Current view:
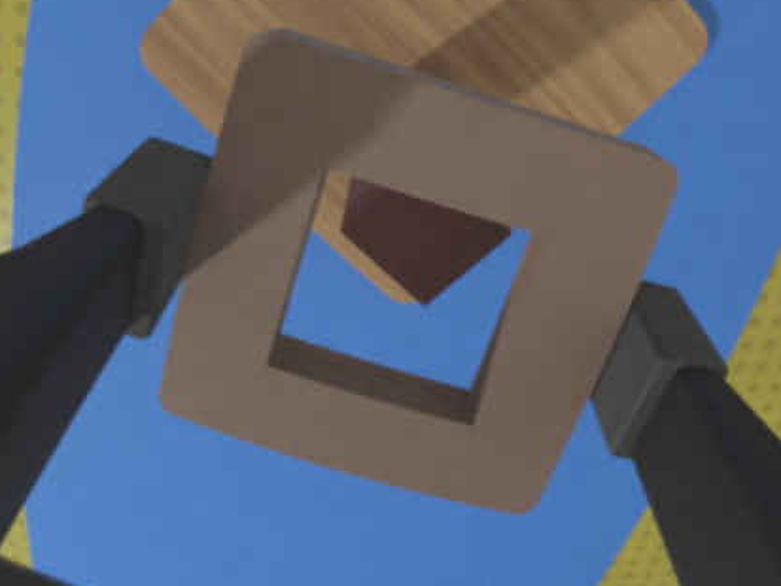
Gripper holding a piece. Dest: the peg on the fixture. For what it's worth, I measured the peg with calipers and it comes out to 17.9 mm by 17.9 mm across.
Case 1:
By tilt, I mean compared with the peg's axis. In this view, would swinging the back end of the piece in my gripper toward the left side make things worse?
Yes
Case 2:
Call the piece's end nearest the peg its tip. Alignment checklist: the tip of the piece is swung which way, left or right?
right
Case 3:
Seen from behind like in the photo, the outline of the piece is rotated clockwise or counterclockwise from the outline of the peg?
counterclockwise
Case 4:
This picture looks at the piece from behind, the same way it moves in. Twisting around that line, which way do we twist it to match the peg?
Clockwise.
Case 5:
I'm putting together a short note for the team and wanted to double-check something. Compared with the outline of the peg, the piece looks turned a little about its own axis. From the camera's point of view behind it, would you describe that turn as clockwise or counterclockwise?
Counterclockwise
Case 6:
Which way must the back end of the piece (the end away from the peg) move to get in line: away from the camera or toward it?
Away from the camera
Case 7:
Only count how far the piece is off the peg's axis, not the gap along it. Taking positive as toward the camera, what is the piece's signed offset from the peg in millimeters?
-2.8 mm
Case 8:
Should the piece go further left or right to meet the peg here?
right
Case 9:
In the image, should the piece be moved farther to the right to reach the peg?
Yes
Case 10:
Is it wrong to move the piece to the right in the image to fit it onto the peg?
No
